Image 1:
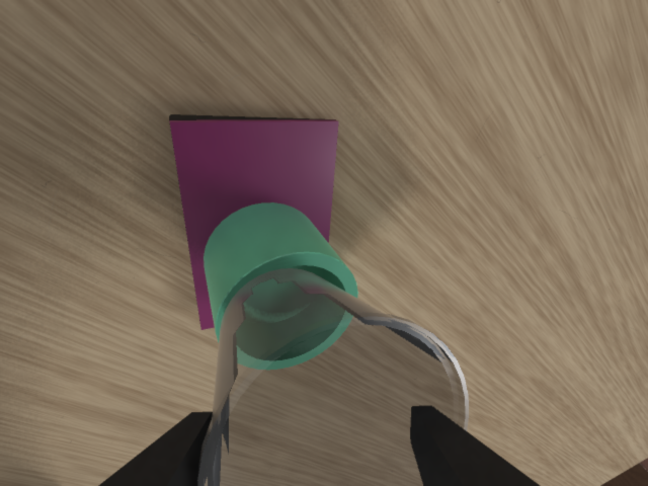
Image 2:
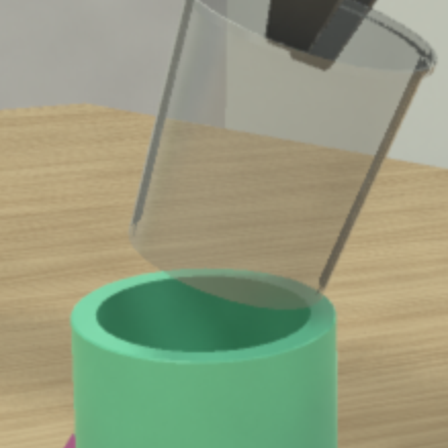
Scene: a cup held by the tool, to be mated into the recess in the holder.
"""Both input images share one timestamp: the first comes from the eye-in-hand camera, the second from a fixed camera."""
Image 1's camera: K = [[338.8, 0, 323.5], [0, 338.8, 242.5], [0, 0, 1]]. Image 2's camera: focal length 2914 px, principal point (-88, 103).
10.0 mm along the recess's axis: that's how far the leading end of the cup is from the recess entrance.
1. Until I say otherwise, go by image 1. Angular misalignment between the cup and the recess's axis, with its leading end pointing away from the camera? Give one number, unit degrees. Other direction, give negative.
19
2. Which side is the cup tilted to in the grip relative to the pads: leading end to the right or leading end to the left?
Left
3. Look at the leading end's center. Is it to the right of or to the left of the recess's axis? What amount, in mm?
Left, 4.3 mm
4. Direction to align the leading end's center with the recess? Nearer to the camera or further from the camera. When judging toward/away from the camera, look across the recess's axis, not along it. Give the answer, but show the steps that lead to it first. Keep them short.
Image 1: leading end at (285, 329), recess at (292, 316)
Image 2: leading end at (225, 262), recess at (202, 312)
Let g be the gap along the axis, d the offset away from image 1's camera, and s the offset to the right in image 1
s ≈ -4.3 mm
In image 1 it looks 2.9 mm out along the axis: 0.71 g + 0.71 d + 0.02 s = 2.9
In image 2 it looks 5.2 mm across the axis (right is positive): -0.99 d + 0.11 s = 5.2
Solving: g = 9.9 mm, d = -5.7 mm
So: Further
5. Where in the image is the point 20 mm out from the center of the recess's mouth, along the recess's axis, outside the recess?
(309, 353)
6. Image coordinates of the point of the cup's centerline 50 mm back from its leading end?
(335, 423)
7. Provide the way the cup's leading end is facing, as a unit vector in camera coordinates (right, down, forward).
[-0.33, -0.18, 0.93]
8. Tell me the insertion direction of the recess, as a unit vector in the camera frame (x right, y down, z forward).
[-0.37, -0.48, 0.80]
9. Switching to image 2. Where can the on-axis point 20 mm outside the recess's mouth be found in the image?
(200, 227)
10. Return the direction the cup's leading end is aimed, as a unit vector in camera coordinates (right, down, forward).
[-0.27, 0.91, 0.32]
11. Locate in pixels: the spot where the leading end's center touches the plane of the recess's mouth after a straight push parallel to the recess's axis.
(226, 304)
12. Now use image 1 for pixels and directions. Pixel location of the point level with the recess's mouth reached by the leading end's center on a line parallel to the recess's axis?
(277, 311)
